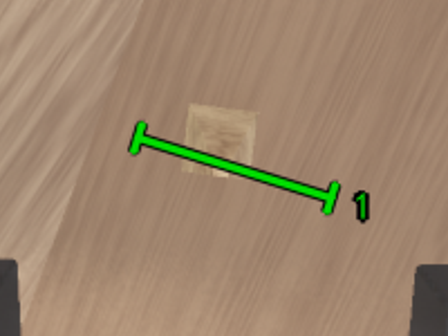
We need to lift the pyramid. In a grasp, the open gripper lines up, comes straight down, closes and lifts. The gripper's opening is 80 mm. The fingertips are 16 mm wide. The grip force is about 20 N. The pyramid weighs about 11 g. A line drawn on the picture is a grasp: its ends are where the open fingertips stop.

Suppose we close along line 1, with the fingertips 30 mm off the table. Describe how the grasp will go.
It's held firmly, and lifts cleanly.
